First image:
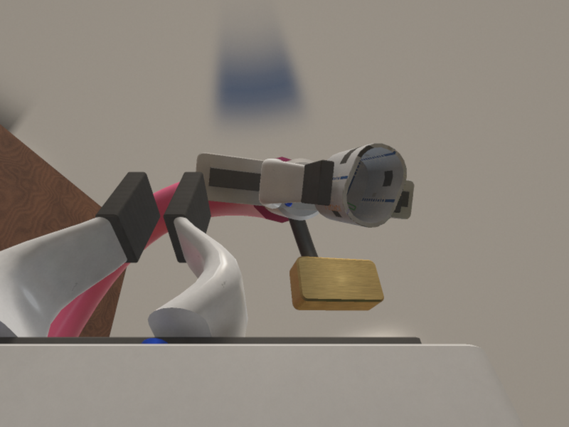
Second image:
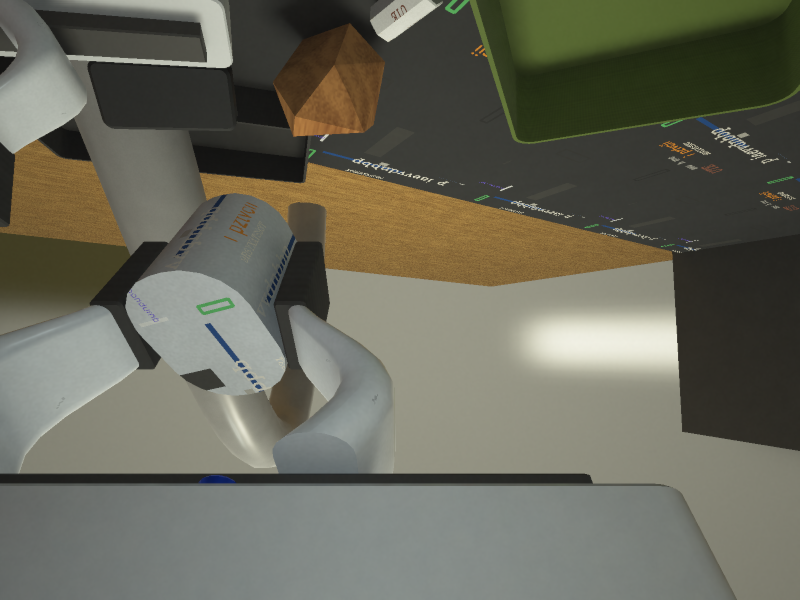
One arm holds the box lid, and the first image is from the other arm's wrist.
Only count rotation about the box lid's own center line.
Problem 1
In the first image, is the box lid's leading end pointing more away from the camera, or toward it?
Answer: toward
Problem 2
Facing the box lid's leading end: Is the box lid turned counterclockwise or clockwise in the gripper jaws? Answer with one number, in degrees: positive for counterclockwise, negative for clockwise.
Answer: -18
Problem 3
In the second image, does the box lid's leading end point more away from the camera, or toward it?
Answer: away
